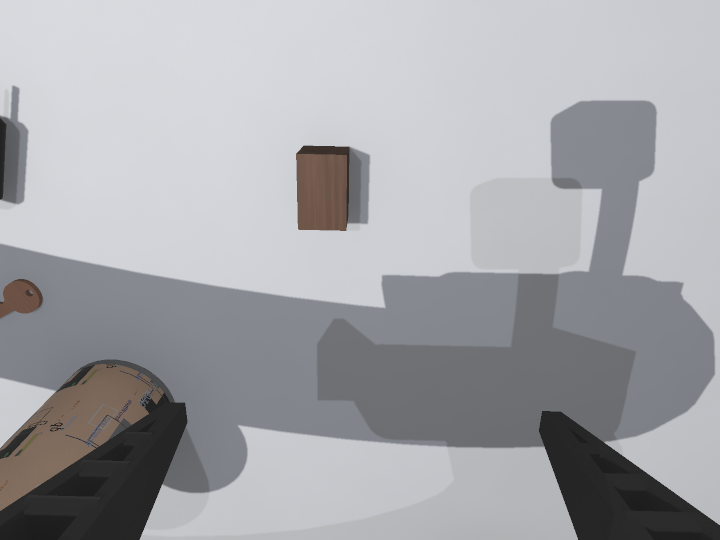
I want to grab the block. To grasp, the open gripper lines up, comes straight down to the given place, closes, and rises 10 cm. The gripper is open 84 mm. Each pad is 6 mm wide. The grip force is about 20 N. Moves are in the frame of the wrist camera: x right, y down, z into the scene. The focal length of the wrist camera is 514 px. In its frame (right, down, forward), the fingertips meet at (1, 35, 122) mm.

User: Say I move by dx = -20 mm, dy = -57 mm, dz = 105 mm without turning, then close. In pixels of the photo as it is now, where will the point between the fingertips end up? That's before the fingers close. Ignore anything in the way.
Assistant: (317, 220)

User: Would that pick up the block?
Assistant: No

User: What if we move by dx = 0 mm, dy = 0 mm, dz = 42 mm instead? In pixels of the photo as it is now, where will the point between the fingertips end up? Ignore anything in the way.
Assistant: (362, 379)

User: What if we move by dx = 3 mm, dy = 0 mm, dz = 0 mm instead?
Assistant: (373, 417)
